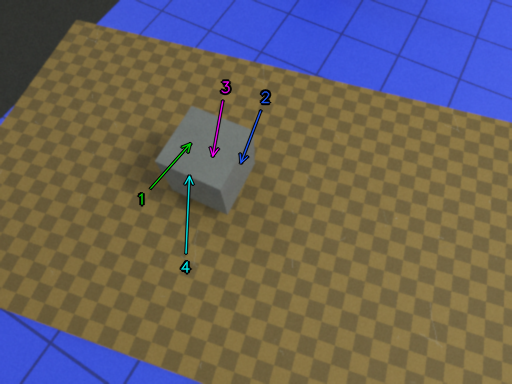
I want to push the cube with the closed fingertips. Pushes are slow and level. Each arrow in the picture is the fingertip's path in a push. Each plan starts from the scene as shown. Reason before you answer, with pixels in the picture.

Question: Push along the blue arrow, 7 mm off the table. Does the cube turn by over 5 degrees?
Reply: Center of mass: (210, 162)
Path: (260, 110) to (241, 162)
Looking along the push, its line passes 17 mm left of the center of mass.
Pushing on the left turns it clockwise.
Answer: Yes

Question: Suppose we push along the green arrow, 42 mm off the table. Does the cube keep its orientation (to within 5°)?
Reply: Center of mass: (210, 162)
Path: (150, 188) to (190, 143)
Looking along the push, its line passes 12 mm left of the center of mass.
Pushing on the left turns it clockwise.
Answer: No
